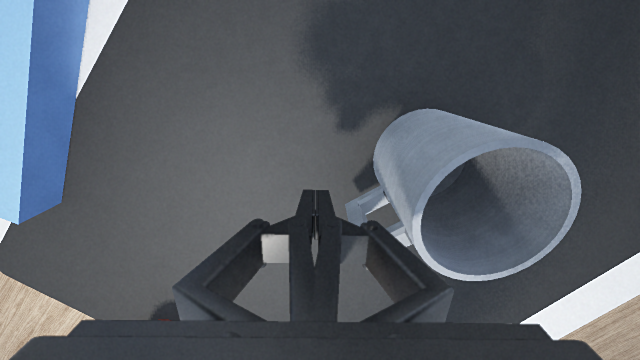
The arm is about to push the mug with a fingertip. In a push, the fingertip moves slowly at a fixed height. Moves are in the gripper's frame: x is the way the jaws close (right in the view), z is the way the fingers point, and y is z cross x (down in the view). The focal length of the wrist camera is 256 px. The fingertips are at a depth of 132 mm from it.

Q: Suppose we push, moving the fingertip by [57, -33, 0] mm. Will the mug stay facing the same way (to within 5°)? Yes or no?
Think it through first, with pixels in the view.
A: The push goes from [315, 201] to [439, 139].
In the view, it goes mostly right.
The center of mass is at [433, 181]. Projected to the push's height, it's at [452, 199].
The push's line passes above the center of mass.
Pushing right, above the center of mass, turns it clockwise.
Answer: No
